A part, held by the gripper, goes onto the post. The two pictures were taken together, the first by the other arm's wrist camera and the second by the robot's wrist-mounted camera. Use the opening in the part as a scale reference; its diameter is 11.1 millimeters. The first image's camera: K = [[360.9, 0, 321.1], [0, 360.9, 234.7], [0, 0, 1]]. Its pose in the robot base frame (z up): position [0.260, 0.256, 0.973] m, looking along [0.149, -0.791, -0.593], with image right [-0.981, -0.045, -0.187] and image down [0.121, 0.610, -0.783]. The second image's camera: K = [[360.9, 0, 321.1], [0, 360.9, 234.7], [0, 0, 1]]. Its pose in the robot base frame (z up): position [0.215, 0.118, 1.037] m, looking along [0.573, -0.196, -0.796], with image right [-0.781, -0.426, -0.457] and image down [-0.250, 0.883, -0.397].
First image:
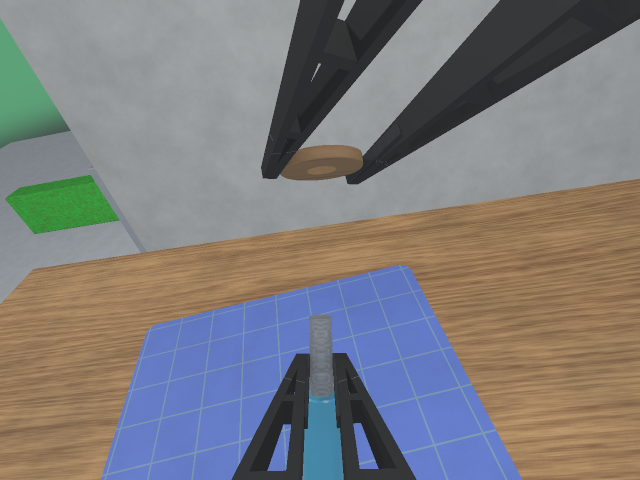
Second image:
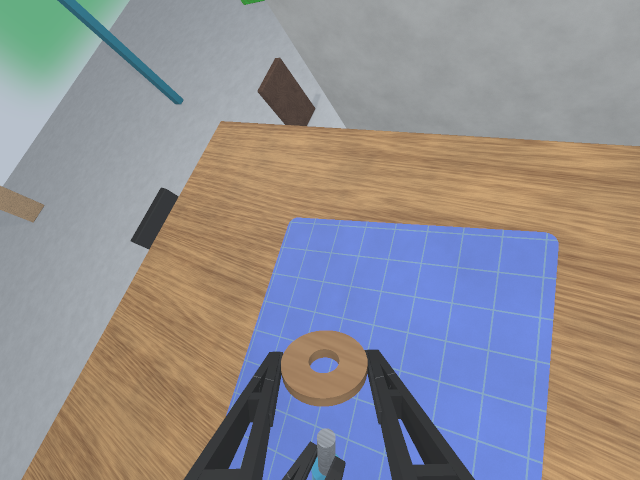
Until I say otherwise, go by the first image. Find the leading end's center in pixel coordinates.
[321, 170]

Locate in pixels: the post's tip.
[320, 316]

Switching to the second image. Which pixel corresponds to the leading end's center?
[324, 369]

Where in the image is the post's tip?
[326, 437]

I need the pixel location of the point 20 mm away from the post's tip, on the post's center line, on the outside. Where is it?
[325, 414]

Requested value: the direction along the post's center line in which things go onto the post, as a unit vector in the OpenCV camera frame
[0.02, 0.82, 0.57]

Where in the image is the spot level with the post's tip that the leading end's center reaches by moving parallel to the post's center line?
[326, 443]

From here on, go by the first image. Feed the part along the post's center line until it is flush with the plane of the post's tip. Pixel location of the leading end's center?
[323, 318]

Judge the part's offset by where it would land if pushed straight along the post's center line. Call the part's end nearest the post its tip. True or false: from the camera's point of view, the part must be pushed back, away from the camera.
True

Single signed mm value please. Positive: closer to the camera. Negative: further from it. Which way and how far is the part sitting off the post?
2

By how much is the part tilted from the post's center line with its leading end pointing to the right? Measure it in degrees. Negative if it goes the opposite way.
5

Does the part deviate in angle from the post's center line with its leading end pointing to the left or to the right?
Right

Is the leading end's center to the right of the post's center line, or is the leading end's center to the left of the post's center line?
Right

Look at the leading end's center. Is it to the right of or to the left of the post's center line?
Right

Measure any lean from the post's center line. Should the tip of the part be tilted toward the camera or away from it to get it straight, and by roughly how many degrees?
Away from the camera, 5°

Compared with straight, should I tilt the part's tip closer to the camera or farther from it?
Farther from the camera.
